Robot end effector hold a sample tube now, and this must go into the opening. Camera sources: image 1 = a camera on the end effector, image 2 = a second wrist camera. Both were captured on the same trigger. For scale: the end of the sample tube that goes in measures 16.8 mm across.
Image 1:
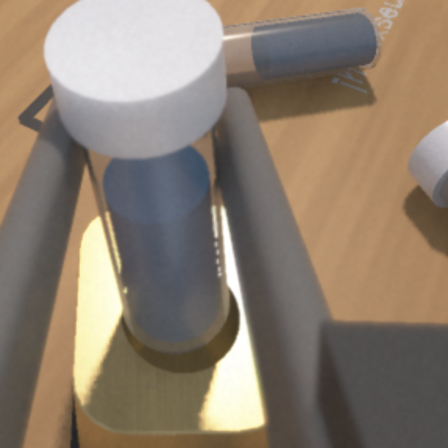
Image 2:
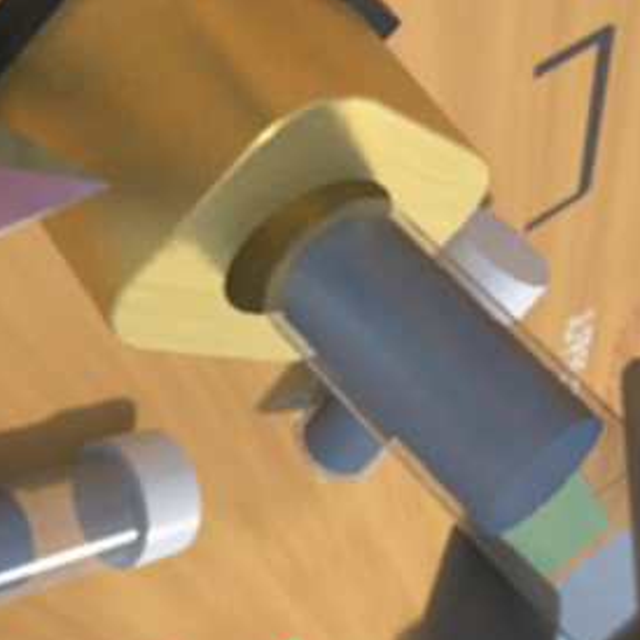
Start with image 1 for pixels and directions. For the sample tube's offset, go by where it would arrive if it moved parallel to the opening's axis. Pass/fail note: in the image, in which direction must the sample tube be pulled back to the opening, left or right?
Right

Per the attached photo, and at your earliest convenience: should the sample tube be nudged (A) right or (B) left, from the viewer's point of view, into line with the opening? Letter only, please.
A

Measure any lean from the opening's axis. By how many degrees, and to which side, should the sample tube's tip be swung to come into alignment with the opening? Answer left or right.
6.8 degrees, left

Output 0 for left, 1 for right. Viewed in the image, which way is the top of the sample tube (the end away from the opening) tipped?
0

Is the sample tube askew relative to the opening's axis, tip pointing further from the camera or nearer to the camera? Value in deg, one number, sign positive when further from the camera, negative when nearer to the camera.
0.8

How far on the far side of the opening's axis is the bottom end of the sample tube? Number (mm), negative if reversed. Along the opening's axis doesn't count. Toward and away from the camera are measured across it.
0.1

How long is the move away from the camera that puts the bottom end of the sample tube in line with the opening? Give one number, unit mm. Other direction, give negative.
-0.1
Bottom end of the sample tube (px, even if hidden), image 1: [176, 303]
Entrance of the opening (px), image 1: [180, 313]
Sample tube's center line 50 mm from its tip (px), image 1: [138, 72]
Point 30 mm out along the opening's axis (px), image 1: [188, 192]
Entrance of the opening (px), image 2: [311, 248]
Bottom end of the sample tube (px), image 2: [331, 260]
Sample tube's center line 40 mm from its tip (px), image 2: [620, 551]
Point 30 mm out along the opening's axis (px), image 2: [490, 483]
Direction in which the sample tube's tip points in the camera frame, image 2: [-0.69, -0.63, 0.34]
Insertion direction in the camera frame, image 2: [-0.61, -0.72, 0.32]
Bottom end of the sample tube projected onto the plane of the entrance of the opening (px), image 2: [317, 243]
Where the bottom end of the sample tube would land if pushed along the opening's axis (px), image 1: [175, 312]

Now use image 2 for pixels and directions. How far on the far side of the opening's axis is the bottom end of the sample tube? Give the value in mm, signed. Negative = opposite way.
-0.2

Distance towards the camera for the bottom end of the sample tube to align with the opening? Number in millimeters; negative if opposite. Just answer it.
-0.2
